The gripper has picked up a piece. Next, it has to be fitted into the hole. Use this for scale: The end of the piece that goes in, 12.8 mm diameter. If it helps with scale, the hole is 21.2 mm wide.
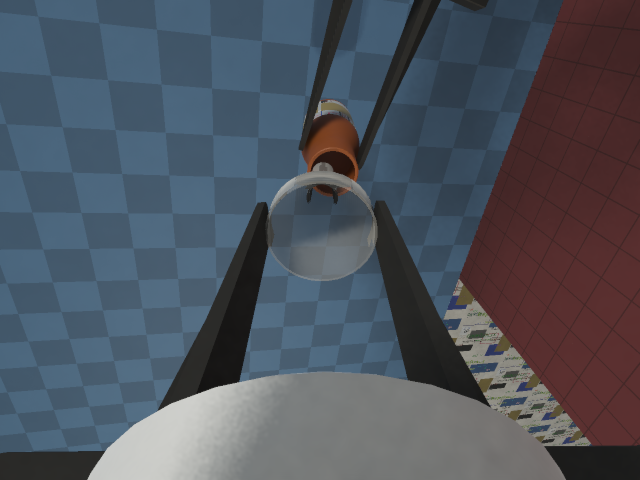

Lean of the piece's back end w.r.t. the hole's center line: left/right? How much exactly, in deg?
left, 1 deg
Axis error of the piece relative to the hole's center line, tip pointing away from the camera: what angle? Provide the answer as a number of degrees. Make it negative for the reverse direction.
0
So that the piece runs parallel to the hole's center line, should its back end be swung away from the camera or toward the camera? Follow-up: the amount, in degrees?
0 deg
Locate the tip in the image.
(322, 172)
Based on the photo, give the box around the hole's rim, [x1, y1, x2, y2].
[310, 151, 355, 193]
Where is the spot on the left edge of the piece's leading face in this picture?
(312, 173)
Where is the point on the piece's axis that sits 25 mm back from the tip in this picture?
(322, 192)
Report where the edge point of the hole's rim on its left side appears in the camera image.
(310, 174)
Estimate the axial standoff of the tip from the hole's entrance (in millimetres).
0 mm
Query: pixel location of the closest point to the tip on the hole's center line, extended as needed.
(332, 173)
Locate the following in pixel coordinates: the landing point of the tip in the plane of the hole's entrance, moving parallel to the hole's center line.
(322, 172)
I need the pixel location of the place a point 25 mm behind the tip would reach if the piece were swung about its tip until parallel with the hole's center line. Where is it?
(323, 192)
